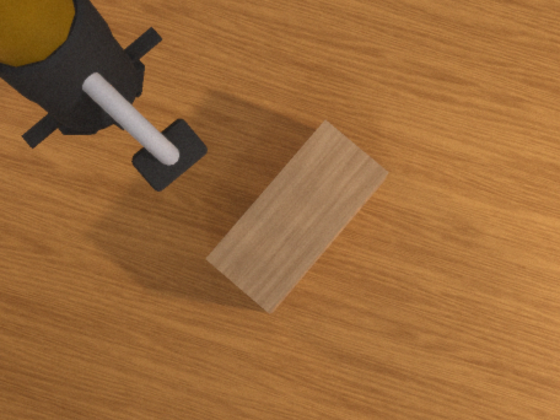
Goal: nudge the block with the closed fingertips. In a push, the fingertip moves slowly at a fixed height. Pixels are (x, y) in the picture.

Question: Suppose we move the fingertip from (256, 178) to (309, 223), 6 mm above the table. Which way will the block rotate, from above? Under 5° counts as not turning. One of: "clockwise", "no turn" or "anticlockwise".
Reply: clockwise
